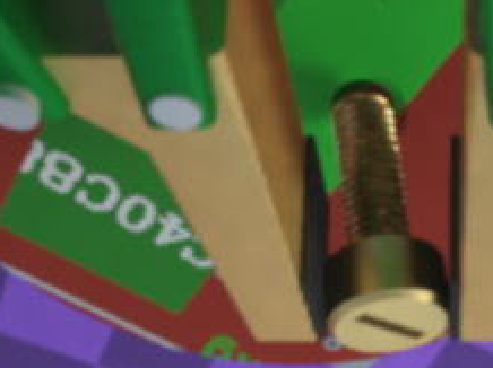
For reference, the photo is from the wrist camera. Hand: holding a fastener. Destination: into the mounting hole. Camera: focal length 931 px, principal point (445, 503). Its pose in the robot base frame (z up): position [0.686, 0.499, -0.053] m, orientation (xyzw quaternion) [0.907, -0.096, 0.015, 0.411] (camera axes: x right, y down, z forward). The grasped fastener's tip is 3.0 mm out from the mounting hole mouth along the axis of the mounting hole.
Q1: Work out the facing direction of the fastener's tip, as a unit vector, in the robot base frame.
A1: [0.02, 0.43, -0.90]

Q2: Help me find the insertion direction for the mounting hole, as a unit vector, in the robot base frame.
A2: [0.13, 0.11, -0.99]

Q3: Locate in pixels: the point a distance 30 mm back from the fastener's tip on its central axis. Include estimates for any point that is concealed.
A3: (384, 276)

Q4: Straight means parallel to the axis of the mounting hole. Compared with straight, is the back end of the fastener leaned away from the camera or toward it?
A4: Away from the camera

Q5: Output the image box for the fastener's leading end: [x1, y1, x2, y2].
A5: [331, 91, 390, 132]

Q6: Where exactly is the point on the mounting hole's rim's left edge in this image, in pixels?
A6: (331, 108)

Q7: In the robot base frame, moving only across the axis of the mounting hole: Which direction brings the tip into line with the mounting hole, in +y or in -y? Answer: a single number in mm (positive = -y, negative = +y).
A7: 2

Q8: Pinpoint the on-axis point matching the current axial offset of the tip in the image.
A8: (362, 123)

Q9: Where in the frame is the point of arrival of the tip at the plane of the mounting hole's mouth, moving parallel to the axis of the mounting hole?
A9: (362, 101)

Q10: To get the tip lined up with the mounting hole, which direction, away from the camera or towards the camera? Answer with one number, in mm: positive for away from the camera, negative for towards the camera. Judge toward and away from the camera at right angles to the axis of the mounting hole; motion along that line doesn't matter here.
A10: 2

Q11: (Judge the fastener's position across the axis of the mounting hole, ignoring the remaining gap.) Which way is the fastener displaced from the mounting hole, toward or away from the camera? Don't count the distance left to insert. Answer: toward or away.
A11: toward

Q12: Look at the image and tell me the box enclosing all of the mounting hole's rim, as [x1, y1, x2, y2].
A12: [331, 82, 395, 140]

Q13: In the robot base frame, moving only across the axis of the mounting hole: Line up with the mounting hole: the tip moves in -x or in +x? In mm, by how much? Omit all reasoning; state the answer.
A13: 0 mm

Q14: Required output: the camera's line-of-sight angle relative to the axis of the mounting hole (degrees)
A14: 33 degrees

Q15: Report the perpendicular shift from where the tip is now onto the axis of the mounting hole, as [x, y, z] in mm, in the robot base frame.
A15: [-0.3, -1.9, -0.2]

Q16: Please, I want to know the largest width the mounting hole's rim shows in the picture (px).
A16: 65 px

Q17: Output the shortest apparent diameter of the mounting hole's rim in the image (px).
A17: 57 px

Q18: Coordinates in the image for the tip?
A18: (361, 112)

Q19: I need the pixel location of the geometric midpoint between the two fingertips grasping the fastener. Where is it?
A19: (388, 272)

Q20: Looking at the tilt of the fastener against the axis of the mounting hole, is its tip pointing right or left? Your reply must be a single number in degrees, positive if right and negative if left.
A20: -11

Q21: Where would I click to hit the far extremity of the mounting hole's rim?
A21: (360, 140)
